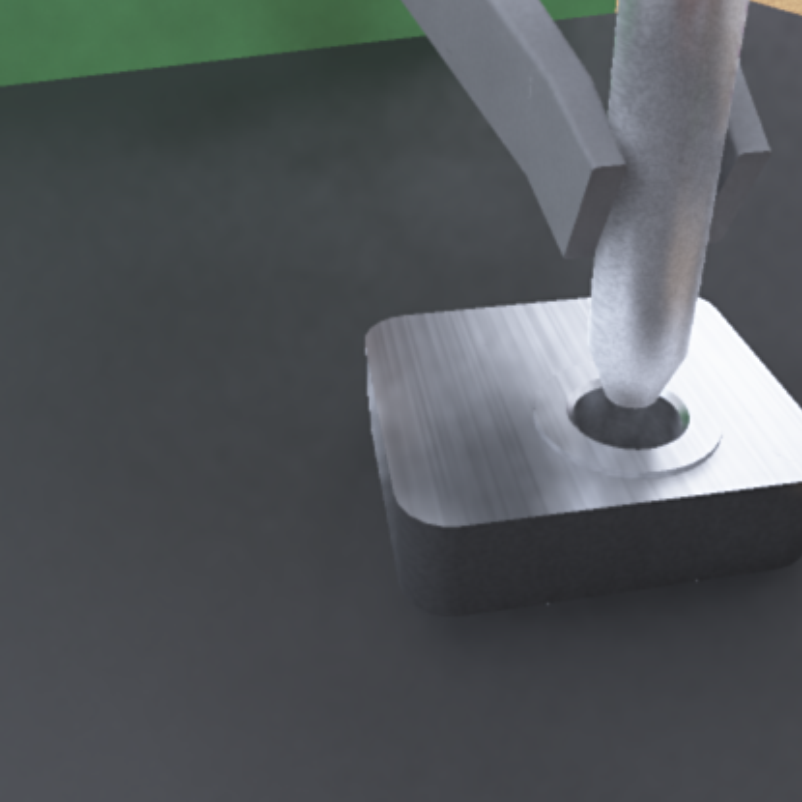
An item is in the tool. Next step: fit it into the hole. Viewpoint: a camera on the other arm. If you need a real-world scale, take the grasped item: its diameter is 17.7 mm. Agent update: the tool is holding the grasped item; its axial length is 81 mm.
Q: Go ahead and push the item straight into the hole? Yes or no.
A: Yes. It's lined up and straight, so push it straight in.
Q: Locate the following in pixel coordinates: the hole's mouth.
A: x=627, y=411
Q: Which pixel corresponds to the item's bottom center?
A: x=631, y=392
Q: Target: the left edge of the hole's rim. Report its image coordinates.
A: x=573, y=403
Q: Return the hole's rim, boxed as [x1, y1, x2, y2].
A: [573, 380, 682, 445]
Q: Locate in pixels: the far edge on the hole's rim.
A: x=631, y=381
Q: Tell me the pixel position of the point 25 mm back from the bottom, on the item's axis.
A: x=647, y=271
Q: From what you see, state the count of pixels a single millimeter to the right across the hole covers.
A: 5.5
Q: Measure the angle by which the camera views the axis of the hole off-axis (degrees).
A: 54
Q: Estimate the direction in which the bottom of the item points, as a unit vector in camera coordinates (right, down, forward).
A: [0.01, 0.82, 0.58]
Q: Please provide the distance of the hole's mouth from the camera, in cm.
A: 16.6 cm
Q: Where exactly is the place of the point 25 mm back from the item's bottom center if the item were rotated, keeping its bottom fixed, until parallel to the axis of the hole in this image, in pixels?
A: x=648, y=270
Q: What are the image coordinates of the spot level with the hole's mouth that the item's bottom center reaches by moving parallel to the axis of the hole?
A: x=628, y=409
